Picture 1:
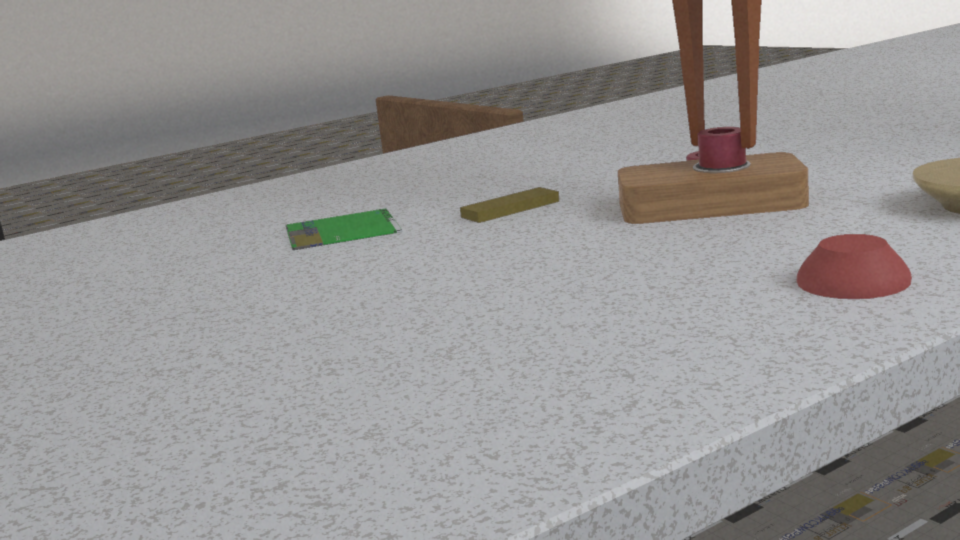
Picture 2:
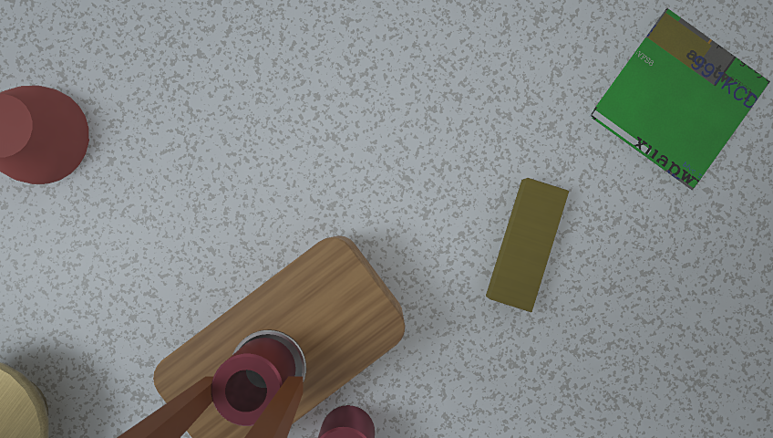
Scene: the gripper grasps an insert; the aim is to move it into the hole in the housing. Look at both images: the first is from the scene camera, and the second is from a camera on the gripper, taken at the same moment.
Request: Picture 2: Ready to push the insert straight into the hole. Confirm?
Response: Not yet. Shift the insert 1.1 mm right. Then push it straight in.

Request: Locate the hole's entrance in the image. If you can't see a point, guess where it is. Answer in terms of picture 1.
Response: [721, 164]

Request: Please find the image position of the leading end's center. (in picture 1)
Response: [722, 162]

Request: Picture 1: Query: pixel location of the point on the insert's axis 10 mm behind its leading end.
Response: [721, 146]

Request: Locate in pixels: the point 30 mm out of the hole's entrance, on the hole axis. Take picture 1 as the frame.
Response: [719, 114]

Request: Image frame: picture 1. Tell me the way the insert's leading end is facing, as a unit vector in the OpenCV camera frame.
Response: [0.11, 0.95, 0.30]

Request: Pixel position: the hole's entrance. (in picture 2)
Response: [267, 369]

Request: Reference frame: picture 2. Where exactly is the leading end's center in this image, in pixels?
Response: [264, 369]

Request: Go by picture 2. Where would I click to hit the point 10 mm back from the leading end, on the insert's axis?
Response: [255, 379]

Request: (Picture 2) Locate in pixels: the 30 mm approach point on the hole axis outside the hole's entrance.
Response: [237, 405]

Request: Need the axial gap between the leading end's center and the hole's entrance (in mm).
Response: 1.1

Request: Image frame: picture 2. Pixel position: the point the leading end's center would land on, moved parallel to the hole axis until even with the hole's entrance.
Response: [265, 368]

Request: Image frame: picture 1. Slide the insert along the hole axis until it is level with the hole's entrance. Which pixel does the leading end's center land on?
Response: [722, 164]
